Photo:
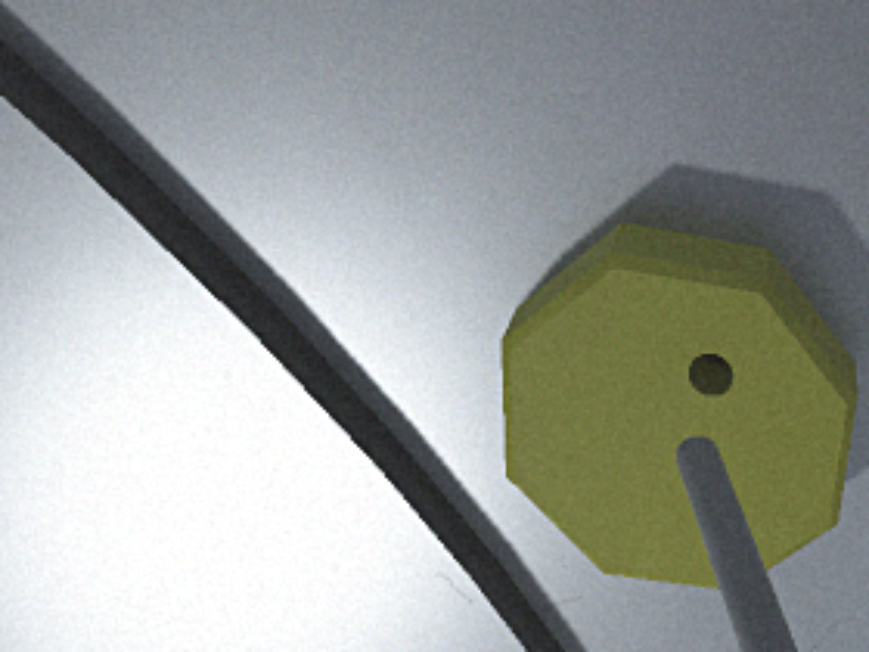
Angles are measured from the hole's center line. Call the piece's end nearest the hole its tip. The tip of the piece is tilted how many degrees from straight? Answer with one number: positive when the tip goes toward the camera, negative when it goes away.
-5°

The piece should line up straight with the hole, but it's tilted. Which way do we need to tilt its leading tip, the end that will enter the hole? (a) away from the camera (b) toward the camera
b

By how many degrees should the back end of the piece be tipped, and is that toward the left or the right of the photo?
13°, toward the left.
